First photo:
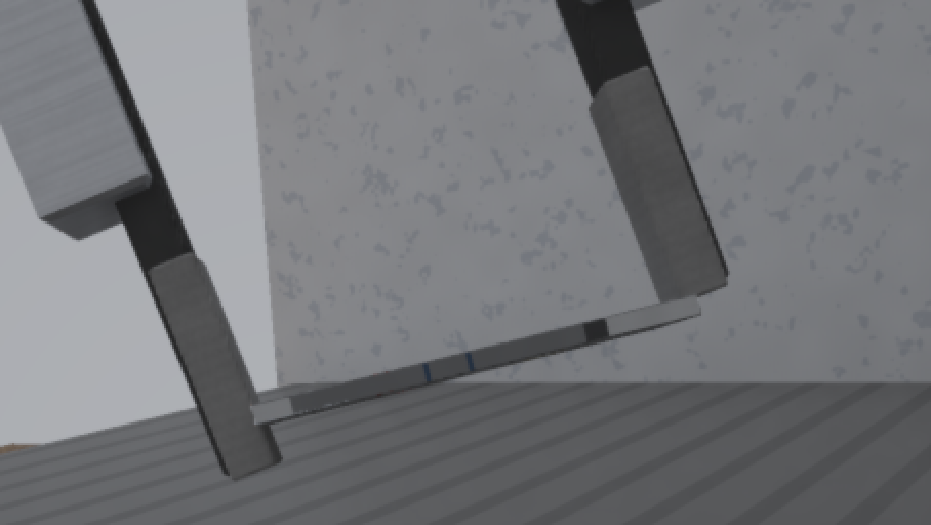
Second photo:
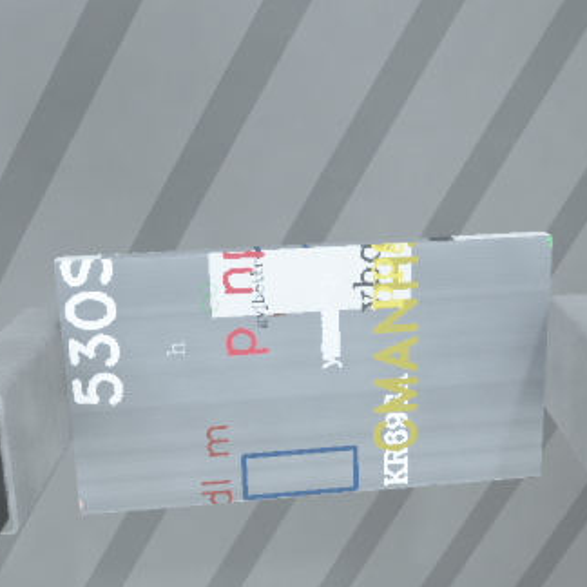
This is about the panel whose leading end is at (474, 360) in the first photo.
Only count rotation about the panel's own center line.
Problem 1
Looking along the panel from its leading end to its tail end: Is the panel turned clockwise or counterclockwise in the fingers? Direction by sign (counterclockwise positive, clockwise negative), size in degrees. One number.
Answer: -8

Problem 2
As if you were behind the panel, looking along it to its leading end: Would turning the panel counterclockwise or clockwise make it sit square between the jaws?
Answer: clockwise

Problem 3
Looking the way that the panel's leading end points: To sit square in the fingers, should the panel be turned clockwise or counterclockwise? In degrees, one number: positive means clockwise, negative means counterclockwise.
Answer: 8

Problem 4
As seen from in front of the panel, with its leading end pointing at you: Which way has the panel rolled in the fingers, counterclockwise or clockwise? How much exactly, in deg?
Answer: clockwise, 8 degrees
